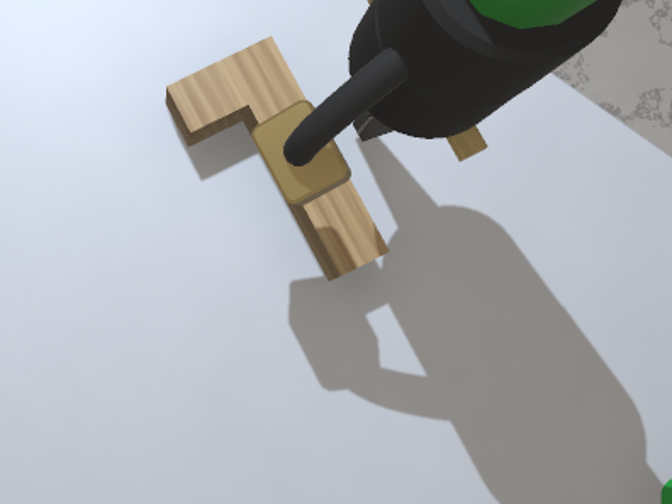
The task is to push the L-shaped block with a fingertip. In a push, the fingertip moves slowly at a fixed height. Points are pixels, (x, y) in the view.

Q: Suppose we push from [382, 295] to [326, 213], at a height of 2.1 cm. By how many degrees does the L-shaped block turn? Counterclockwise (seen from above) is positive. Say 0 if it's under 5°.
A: 0
